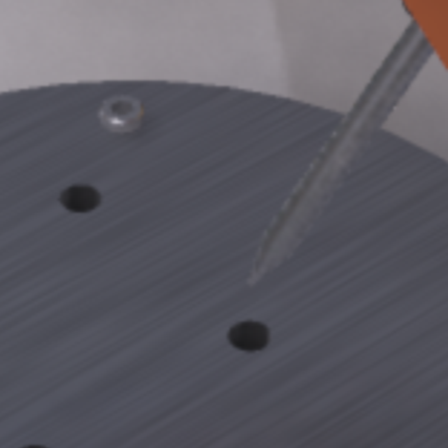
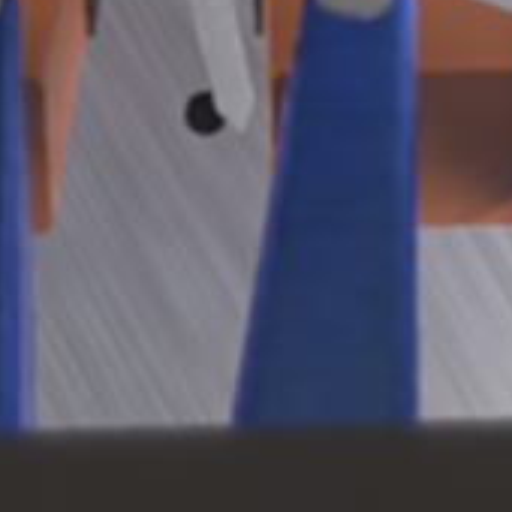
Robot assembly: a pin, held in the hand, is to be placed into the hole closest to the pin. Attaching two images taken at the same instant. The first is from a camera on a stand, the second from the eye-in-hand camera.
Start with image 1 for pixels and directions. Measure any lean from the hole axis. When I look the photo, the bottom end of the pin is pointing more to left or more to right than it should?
left
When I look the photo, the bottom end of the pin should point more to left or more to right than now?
right
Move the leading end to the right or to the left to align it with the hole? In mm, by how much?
0.1 mm right
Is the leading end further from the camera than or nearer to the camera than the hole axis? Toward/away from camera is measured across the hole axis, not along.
nearer
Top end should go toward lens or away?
toward
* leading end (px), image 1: (250, 283)
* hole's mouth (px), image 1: (249, 336)
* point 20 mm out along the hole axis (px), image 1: (253, 199)
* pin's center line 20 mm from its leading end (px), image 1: (351, 138)
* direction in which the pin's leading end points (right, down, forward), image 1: [-0.54, 0.74, 0.40]
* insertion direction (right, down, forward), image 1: [-0.04, 0.72, 0.70]
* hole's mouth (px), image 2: (205, 113)
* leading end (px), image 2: (241, 129)
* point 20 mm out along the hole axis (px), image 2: (201, 125)
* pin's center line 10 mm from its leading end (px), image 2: (229, 78)
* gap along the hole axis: 11.5 mm
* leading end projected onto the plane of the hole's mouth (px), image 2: (241, 122)
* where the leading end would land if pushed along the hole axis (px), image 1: (247, 360)
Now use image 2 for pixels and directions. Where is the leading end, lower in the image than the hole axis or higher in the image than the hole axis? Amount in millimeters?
0.9 mm lower
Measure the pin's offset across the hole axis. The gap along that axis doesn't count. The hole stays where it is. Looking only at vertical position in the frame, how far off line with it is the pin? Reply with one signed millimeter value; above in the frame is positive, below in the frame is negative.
-0.9 mm
